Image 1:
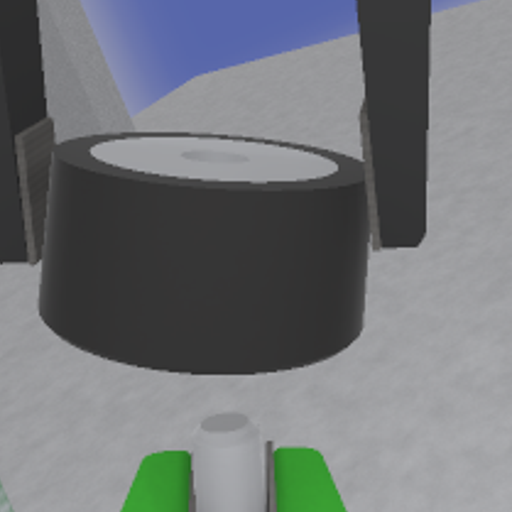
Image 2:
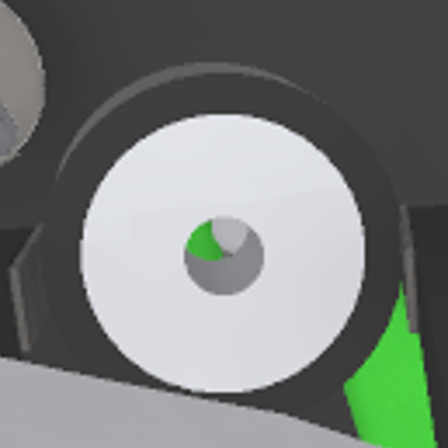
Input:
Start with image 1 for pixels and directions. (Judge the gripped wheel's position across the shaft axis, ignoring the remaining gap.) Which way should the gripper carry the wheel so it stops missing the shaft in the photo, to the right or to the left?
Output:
It should carry it to the right.
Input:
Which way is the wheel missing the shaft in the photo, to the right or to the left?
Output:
It's missing it to the left.
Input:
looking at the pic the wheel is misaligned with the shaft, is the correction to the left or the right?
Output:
to the right
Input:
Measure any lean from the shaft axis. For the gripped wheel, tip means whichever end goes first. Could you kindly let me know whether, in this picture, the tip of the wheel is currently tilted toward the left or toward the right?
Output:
The tip is tilted toward the left.
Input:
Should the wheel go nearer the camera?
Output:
Yes
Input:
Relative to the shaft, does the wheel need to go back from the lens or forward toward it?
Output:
Forward toward the lens, 3.0 mm.
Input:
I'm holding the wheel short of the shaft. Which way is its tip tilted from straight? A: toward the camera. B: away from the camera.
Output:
B
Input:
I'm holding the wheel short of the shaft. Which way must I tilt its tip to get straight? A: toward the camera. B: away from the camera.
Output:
A
